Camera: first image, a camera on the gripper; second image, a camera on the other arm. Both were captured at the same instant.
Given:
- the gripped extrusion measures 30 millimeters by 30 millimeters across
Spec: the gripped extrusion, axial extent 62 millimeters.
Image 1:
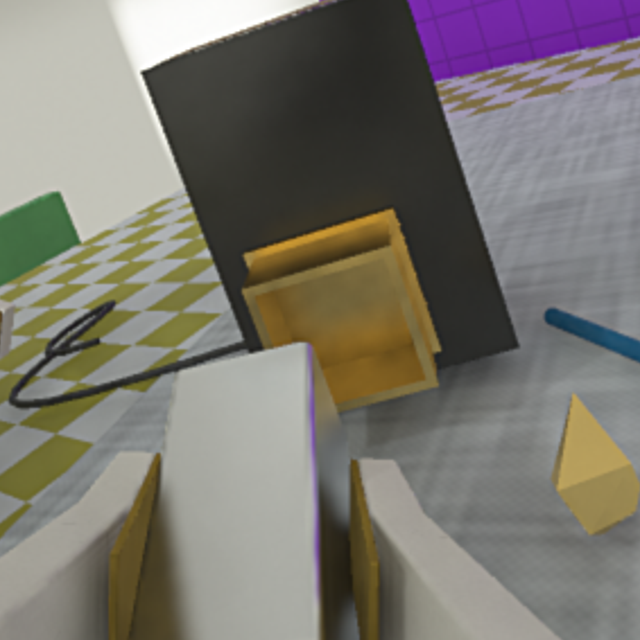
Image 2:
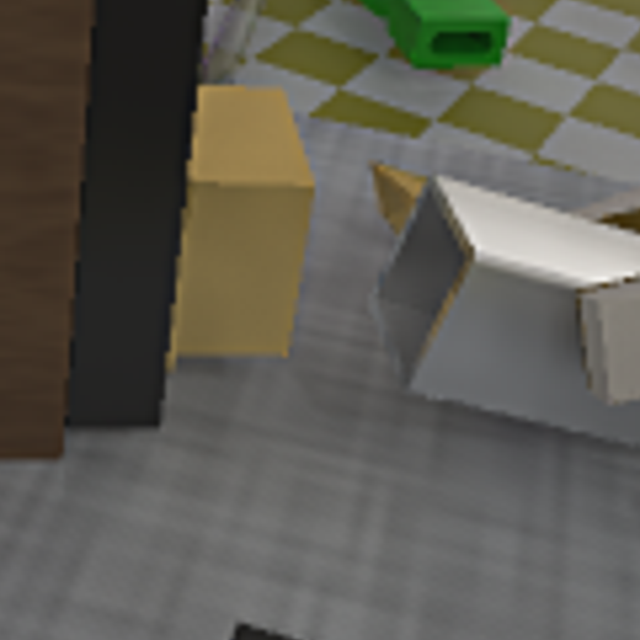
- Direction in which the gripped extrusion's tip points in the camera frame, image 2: [-0.93, -0.26, -0.26]
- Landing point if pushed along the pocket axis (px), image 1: (273, 361)
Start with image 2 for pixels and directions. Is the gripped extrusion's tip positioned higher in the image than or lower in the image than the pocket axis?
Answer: Lower
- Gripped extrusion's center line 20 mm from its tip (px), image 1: (259, 485)
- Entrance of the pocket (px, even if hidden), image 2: (285, 218)
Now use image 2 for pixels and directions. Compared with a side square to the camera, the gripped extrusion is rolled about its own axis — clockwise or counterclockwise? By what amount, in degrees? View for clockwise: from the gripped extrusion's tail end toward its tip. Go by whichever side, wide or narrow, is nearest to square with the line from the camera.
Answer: 27° counterclockwise
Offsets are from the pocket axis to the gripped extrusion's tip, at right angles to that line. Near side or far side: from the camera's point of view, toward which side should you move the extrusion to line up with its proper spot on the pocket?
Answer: Far side
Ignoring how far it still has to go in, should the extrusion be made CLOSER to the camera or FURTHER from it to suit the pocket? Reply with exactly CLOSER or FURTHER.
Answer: FURTHER
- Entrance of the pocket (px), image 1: (340, 337)
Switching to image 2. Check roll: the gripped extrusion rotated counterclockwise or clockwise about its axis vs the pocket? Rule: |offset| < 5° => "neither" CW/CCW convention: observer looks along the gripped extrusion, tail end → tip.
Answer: neither
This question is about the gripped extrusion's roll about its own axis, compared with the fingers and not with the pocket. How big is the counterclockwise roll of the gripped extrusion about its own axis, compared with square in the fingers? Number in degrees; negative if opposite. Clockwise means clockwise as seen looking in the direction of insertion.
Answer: 18
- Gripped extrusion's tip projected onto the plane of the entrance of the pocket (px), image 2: (299, 276)
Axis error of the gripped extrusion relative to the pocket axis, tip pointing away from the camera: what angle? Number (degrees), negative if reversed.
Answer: -8
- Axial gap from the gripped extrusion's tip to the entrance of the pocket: 21.8 mm
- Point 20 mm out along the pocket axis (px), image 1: (337, 379)
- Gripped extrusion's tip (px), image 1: (262, 409)
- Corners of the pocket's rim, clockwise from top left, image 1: (254, 296), (384, 257), (426, 379), (298, 413)
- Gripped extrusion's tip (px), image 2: (418, 279)
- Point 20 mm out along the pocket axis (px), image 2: (389, 222)
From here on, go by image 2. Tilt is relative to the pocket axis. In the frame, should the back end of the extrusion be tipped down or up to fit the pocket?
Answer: up
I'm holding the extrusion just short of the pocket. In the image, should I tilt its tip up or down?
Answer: Down
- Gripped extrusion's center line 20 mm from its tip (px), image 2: (515, 305)
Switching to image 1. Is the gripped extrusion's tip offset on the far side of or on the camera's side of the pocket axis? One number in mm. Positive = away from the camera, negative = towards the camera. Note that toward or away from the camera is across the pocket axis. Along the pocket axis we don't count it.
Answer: 8.8
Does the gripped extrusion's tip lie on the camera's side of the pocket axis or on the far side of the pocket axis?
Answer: Far side
